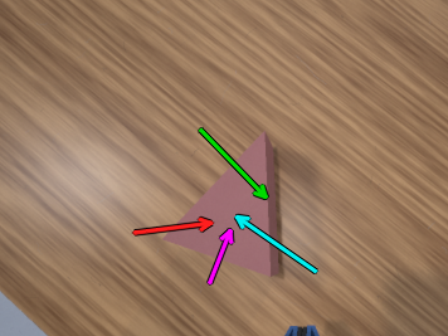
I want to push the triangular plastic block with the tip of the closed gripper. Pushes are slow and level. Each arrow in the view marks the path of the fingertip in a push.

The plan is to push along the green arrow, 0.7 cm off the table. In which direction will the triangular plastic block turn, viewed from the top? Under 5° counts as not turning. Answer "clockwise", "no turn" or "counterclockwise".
clockwise
